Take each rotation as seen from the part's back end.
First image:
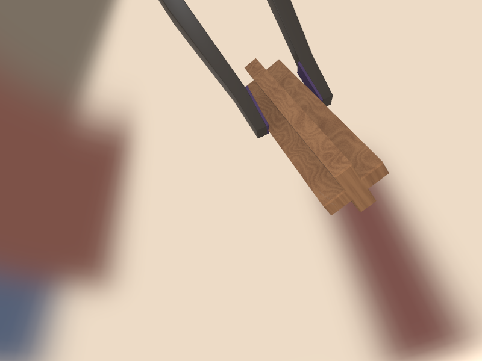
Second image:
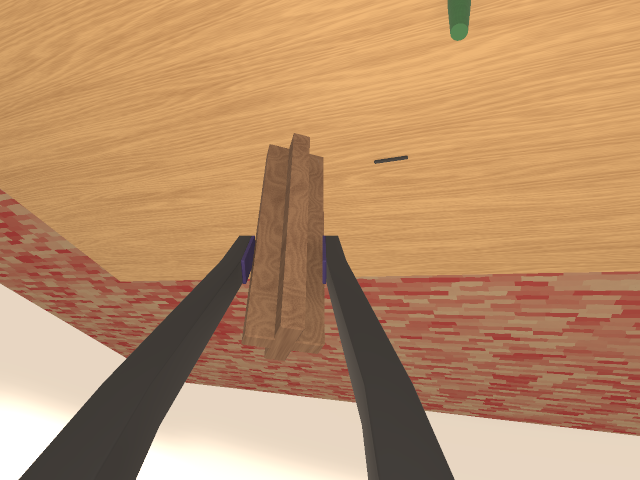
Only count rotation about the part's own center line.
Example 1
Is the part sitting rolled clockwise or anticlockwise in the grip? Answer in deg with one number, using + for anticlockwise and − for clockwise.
-17.2
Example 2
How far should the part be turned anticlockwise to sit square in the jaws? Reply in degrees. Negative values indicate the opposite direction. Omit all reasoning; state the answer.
17.2
